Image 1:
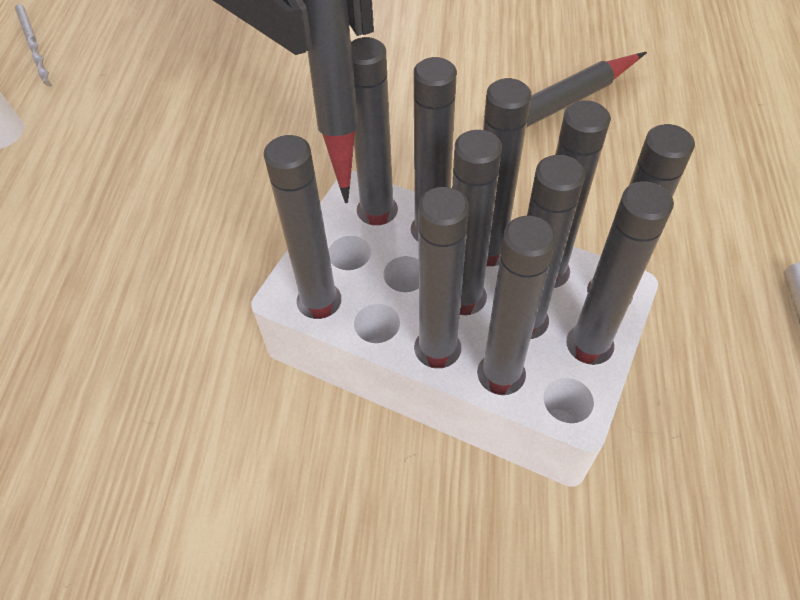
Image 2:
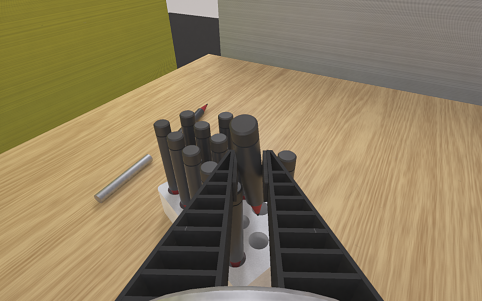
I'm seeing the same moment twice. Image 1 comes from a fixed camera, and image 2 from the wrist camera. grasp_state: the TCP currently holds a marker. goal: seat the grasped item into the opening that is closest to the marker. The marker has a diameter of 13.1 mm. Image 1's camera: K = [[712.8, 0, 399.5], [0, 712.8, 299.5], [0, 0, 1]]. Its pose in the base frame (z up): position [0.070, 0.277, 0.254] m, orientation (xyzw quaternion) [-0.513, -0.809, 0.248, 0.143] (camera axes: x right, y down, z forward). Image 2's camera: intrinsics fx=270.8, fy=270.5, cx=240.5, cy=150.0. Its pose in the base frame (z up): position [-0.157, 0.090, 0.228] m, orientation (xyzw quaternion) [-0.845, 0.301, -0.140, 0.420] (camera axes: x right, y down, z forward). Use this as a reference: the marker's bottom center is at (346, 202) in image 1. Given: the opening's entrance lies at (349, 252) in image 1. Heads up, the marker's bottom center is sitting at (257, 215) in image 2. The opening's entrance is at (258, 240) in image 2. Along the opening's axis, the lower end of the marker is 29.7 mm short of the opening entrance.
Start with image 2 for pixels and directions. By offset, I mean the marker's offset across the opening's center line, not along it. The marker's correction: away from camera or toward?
Toward the camera.
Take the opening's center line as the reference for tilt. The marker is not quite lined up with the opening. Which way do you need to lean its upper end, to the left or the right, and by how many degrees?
To the right, 4°
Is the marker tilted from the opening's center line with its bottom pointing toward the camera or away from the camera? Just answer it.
away
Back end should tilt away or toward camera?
away
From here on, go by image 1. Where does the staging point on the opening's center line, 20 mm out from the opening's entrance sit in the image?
(344, 218)
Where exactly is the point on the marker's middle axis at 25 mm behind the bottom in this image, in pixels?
(339, 136)
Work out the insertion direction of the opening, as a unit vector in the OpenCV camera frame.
[0.02, 0.55, 0.84]
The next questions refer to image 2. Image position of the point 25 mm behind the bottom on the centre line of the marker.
(255, 199)
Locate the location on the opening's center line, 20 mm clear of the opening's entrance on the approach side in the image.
(259, 224)
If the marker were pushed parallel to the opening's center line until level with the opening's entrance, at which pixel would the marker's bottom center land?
(257, 239)
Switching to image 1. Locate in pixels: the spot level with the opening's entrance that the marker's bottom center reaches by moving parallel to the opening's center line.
(353, 254)
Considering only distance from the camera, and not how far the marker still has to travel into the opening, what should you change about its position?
Move it farther from the camera
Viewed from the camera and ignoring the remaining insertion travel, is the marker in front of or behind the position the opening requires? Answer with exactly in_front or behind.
in_front
